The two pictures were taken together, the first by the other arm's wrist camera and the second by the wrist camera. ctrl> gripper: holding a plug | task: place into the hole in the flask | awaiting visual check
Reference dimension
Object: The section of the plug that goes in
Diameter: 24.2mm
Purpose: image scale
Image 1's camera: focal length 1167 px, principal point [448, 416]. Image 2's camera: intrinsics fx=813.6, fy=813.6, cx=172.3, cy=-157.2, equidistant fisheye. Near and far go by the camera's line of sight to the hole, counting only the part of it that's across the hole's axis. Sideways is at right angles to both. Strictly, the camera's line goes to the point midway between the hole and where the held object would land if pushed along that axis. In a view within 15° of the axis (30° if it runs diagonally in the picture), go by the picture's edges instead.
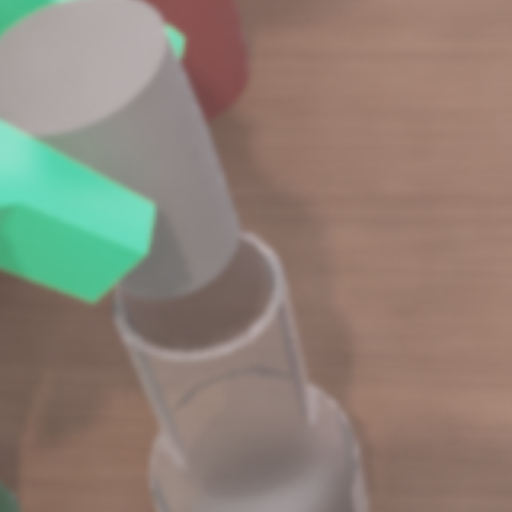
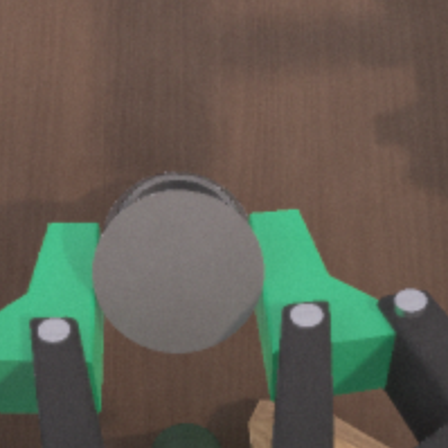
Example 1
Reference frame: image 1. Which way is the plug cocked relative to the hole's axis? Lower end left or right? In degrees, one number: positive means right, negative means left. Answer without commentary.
8

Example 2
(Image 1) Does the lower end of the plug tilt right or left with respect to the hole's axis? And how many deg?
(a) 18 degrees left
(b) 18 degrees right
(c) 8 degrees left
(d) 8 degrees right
d

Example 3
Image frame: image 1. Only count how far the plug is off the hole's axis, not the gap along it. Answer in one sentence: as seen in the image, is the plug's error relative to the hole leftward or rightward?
Its error is leftward.

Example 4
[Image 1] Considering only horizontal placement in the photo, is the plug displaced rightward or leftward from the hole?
It's displaced leftward.

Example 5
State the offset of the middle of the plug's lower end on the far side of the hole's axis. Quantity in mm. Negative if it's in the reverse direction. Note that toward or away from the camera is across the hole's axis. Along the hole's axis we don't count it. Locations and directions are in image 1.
2.1
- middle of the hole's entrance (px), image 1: [198, 289]
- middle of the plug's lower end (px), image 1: [174, 245]
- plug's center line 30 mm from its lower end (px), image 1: [89, 96]
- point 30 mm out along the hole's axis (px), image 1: [151, 145]
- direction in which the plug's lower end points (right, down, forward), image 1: [0.17, 0.52, 0.84]
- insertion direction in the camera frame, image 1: [0.03, 0.56, 0.83]
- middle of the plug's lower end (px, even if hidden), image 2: [170, 246]
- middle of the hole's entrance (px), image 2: [177, 237]
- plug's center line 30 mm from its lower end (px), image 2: [177, 267]
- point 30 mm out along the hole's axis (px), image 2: [178, 231]
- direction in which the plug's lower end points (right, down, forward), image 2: [-0.04, 0.37, 0.93]
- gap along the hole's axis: 8.6 mm
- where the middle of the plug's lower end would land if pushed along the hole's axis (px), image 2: [171, 247]
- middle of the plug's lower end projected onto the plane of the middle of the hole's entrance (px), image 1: [186, 282]

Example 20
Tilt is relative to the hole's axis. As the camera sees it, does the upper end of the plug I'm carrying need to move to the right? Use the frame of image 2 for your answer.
No

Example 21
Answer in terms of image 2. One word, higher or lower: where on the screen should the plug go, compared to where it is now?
higher

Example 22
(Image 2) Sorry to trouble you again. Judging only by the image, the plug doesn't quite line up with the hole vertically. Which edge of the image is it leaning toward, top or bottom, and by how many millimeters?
Bottom, 2.1 mm
